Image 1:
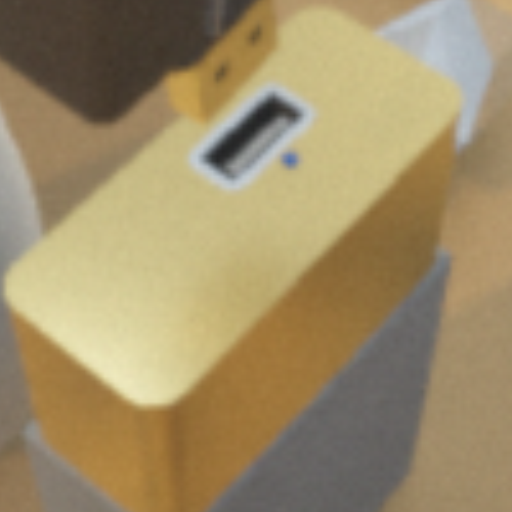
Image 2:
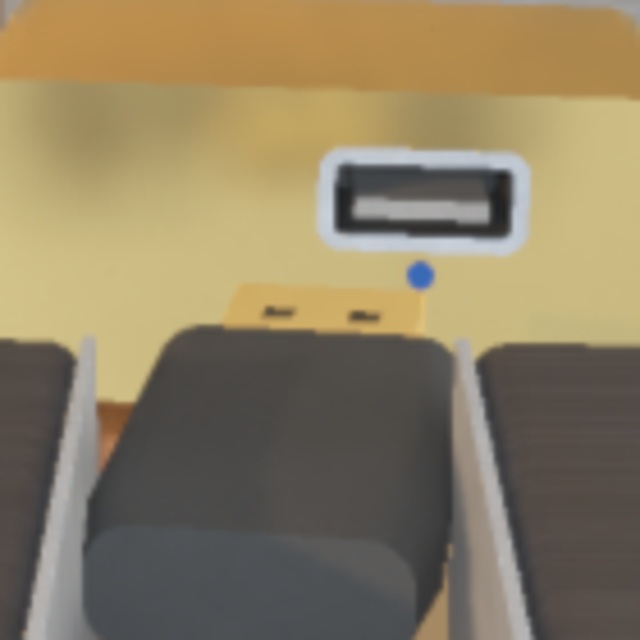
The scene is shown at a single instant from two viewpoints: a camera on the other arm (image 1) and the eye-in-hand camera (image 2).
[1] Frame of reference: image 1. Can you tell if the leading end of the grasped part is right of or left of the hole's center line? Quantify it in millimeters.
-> 2.7 mm left
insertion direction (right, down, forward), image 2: [0.01, -0.17, 0.99]
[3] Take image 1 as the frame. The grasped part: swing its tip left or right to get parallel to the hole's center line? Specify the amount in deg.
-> 5° left
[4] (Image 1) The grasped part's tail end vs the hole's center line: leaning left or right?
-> left
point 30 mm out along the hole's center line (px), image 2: (458, 347)
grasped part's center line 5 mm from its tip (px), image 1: (220, 47)
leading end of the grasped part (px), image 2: (330, 319)
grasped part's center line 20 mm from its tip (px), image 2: (295, 438)
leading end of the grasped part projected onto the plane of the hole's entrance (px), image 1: (228, 187)
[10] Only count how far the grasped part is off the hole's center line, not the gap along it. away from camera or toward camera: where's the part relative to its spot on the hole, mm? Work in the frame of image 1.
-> toward camera, 7.0 mm
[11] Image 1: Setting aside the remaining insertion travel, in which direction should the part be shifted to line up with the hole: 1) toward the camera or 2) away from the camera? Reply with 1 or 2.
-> 2
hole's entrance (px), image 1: (252, 136)
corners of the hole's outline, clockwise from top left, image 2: (335, 162), (515, 168), (511, 239), (332, 233)
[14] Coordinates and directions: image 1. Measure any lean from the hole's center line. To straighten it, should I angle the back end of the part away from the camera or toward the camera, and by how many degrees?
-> Away from the camera, 5 degrees
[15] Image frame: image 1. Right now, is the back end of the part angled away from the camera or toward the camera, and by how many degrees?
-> Toward the camera, 5 degrees
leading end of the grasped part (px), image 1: (226, 76)
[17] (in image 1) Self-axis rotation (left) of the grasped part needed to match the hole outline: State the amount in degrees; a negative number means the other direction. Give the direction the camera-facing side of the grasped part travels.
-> 2
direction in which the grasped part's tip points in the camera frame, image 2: [0.14, -0.17, 0.98]
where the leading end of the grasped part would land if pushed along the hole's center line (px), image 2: (323, 232)
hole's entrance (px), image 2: (423, 201)
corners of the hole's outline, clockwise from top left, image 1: (197, 158), (271, 90), (307, 113), (233, 183)
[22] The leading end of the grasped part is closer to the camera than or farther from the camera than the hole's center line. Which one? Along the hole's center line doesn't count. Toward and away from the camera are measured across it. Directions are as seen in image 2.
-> farther
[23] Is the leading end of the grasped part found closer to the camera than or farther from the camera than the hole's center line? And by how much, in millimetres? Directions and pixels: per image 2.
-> 1.2 mm farther
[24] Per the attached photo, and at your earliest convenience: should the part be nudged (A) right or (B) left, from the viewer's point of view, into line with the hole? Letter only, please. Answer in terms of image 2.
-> A
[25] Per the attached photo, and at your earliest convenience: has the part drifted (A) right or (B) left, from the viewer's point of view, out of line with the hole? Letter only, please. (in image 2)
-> B
